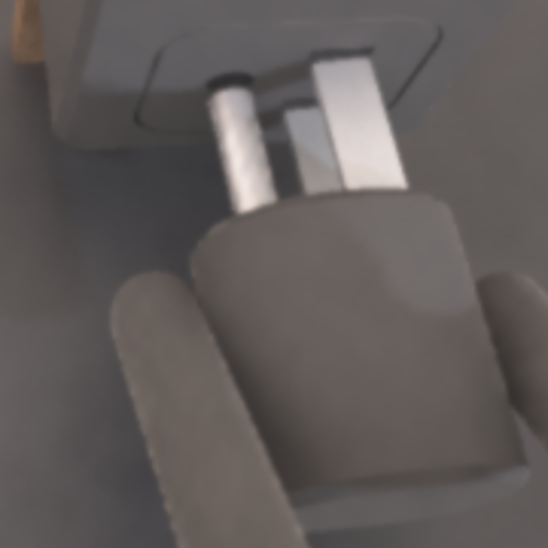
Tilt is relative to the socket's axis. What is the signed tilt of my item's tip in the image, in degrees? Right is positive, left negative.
-3°
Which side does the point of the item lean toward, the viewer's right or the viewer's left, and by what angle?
The viewer's left, 3°
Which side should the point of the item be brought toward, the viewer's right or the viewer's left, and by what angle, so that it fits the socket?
The viewer's right, 3°
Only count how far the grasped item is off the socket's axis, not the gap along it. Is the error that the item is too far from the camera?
Yes
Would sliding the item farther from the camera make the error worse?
Yes
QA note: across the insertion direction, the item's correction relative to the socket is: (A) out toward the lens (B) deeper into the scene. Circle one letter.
A
